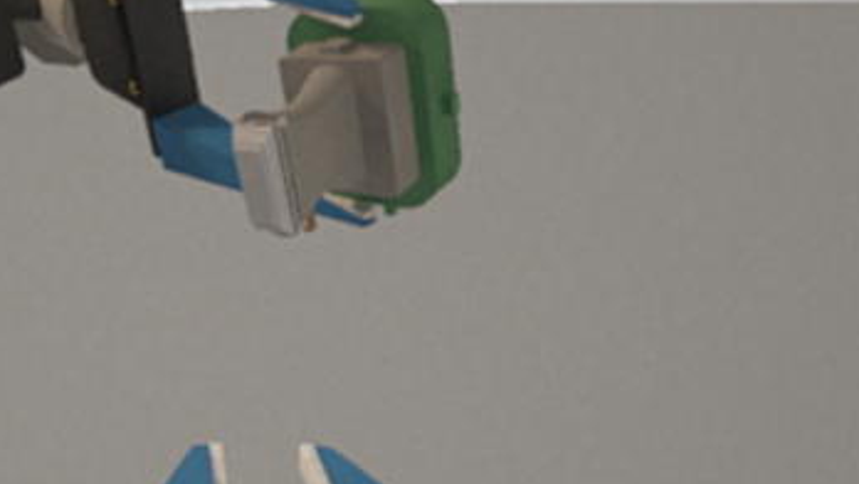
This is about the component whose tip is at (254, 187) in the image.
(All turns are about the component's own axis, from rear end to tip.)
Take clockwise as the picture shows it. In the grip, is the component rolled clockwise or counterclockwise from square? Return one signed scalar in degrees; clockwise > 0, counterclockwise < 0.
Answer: -6
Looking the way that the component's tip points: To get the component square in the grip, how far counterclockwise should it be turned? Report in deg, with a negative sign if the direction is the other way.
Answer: 6
